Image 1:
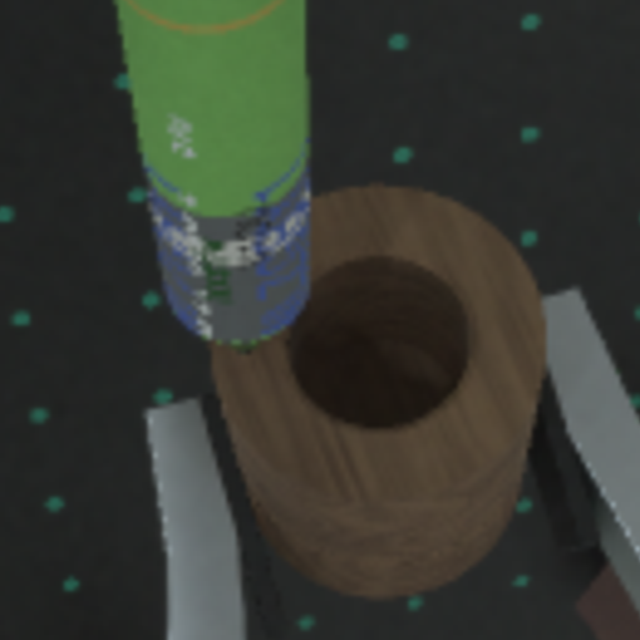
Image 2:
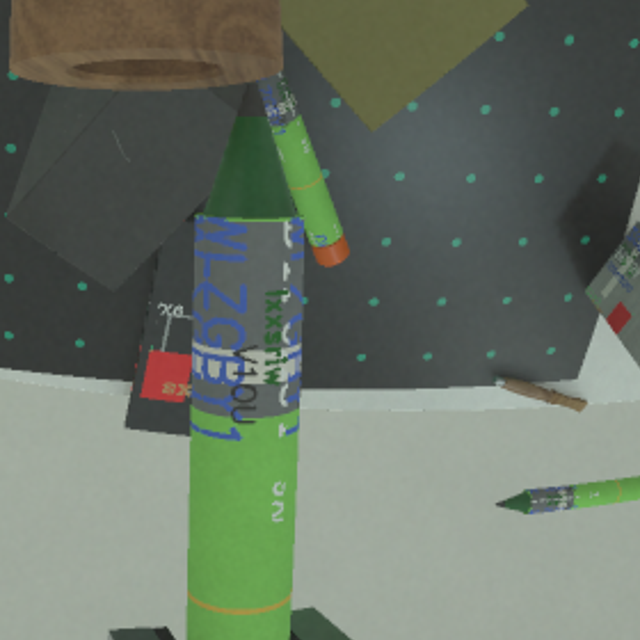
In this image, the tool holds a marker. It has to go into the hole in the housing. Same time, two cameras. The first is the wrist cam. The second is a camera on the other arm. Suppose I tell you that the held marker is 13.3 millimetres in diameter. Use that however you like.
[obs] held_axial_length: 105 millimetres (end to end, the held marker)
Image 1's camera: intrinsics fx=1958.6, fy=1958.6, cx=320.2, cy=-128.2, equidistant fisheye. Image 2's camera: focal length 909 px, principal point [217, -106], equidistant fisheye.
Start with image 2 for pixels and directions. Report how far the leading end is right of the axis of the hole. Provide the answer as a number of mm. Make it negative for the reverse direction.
13.0

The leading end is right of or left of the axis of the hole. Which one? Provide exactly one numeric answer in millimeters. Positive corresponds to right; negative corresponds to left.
13.0

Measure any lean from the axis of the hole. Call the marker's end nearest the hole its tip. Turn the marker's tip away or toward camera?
away

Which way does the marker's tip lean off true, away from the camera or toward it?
Toward

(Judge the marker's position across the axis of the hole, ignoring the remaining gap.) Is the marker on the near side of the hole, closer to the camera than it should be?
No

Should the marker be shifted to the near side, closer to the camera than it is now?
Yes

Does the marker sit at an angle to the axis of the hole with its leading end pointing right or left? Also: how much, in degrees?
Right, 3°

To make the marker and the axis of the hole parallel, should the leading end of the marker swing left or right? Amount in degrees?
Left, 3°
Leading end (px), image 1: [244, 349]
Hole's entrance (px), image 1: [378, 338]
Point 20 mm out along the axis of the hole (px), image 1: [376, 262]
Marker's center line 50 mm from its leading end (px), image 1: [218, 80]
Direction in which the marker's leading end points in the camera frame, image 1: [0.01, 0.61, 0.79]
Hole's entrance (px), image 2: [146, 72]
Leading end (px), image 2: [252, 84]
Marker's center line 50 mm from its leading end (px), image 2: [243, 473]
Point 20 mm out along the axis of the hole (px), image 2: [148, 236]
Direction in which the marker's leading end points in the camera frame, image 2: [0.02, -0.96, 0.28]
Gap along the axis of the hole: 1.5 mm
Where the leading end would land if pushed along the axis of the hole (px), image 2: [252, 72]
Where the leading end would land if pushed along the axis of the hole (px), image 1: [246, 354]
